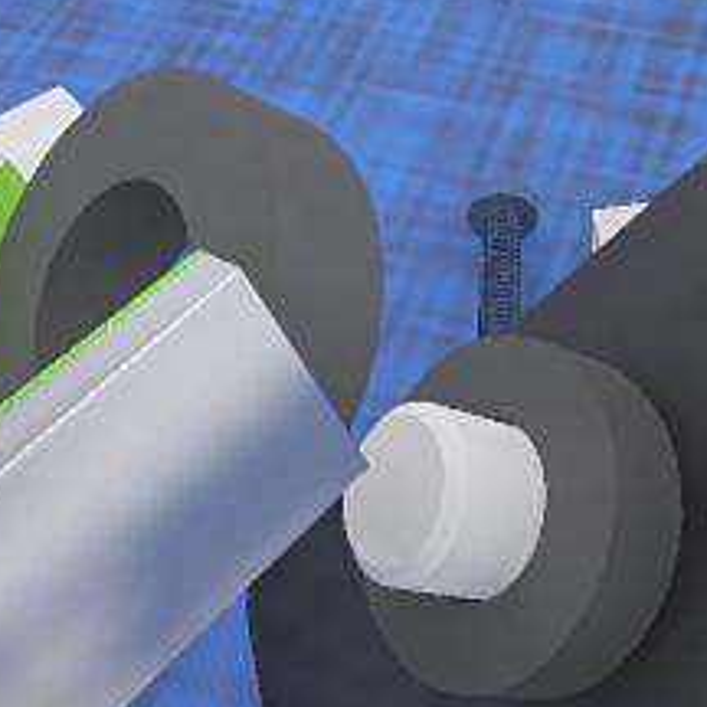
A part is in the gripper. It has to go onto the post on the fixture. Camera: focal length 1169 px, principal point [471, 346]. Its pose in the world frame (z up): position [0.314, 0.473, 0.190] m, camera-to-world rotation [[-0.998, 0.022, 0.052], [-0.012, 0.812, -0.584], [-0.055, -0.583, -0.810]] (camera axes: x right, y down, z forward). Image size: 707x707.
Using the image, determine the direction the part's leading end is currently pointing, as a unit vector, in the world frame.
[-0.57, -0.28, -0.77]

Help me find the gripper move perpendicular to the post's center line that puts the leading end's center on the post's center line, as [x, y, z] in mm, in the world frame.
[6.3, 7.4, -8.0]

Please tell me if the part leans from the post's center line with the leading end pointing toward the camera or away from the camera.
away

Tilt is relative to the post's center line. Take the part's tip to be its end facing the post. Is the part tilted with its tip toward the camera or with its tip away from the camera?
It's tilted 8° with its tip away from the camera.

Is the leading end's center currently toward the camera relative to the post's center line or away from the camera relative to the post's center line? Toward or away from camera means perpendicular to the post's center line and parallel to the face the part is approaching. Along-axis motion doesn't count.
toward

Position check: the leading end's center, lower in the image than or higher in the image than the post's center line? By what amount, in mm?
higher, 11.7 mm

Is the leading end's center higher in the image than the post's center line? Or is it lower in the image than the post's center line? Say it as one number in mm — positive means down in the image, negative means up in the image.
-11.7

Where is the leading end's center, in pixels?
[217, 333]

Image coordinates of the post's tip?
[392, 490]

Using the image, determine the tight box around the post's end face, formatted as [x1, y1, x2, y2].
[343, 414, 444, 567]

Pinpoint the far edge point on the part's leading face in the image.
[93, 309]

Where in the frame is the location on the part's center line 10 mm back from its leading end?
[132, 309]

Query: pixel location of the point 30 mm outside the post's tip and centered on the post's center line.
[167, 442]

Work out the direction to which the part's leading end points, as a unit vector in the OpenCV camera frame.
[0.62, 0.21, 0.76]

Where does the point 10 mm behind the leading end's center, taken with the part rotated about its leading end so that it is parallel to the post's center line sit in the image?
[125, 306]

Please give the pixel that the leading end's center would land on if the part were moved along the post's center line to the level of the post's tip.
[442, 399]
